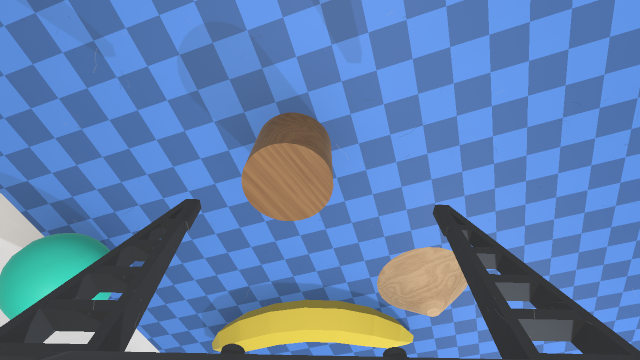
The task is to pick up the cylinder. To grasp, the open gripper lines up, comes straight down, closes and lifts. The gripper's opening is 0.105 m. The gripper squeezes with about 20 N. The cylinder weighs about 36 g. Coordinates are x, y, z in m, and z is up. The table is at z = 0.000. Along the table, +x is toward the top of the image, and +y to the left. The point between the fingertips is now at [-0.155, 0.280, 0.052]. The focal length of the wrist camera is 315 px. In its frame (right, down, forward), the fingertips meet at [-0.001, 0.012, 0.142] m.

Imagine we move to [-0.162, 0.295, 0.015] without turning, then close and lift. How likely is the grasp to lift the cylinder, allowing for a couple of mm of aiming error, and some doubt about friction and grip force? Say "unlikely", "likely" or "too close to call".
too close to call

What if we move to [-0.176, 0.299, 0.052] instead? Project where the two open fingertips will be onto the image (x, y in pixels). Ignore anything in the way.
[168, 240] and [384, 244]

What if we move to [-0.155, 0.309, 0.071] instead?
[110, 232] and [374, 238]

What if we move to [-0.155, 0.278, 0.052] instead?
[204, 203] and [437, 209]

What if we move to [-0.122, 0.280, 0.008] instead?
[216, 102] and [419, 107]
